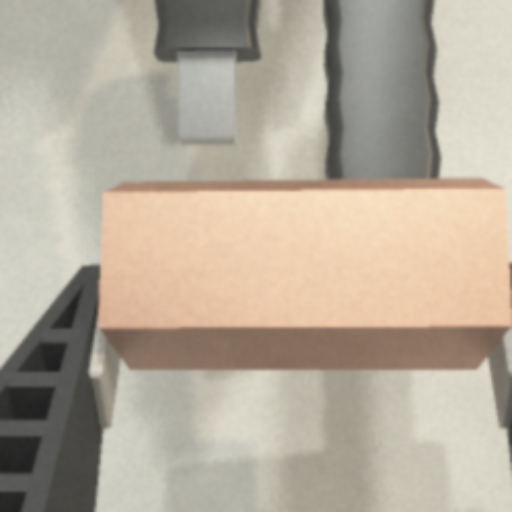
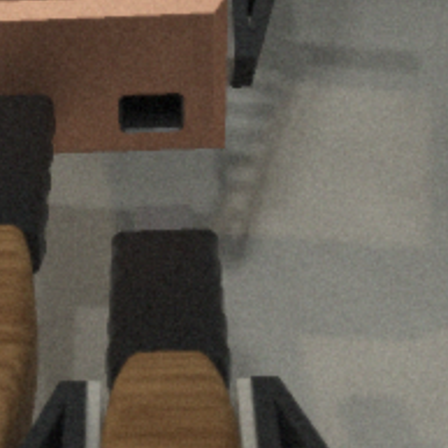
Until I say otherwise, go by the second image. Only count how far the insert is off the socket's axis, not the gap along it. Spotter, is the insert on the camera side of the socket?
No
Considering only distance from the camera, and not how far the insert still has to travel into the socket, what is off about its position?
It is too far from the camera
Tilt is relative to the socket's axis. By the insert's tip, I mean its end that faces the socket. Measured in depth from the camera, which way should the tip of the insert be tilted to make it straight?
Toward the camera
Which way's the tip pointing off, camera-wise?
Away from the camera.
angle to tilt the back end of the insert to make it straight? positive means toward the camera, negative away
-11°
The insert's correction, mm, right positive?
-1 mm
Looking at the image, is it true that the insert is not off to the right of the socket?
No
